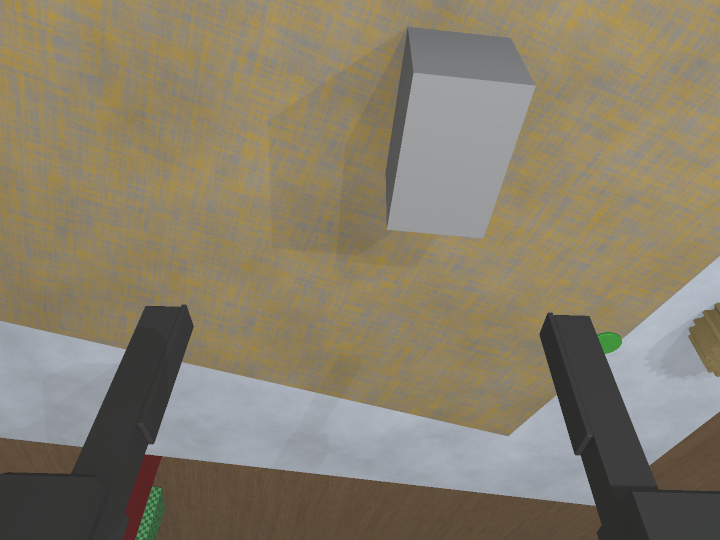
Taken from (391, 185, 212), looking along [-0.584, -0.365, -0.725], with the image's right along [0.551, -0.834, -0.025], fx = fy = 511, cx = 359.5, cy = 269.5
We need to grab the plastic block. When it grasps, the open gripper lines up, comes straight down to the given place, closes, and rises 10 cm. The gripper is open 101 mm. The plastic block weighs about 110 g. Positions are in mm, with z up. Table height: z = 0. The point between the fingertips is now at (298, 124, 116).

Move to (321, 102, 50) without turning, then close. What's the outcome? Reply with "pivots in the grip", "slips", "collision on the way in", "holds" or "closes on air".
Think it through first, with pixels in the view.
Open fingertips: (317, 169) and (591, 174)
Their height above the table: 50 mm
Way in: clear.
Between the pads: nothing. They close 5 mm short of it.
Answer: closes on air
